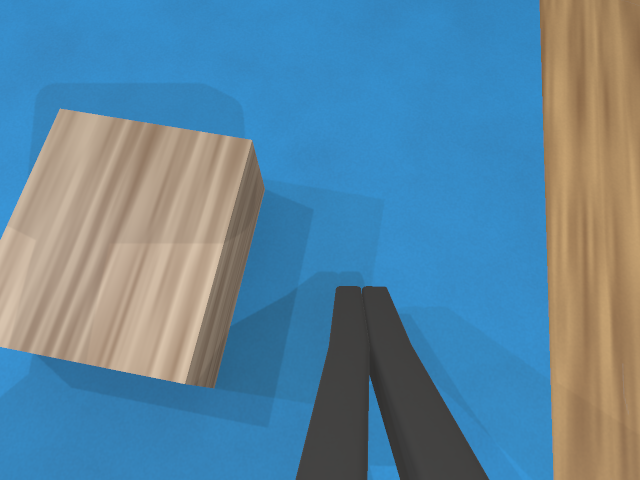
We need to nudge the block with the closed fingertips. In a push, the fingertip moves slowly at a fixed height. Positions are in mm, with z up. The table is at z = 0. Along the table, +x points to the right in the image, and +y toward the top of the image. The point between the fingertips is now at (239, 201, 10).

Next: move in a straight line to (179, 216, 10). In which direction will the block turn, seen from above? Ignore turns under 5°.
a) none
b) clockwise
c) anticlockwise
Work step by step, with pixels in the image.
The push goes from (361, 302) to (129, 248).
In the image, it goes mostly left.
The center of mass is at (138, 250). Projected to the push's height, it's at (142, 253).
The push's line passes through the center of mass.
Pushing left, through the center of mass, slides it with almost no turn.
Answer: a
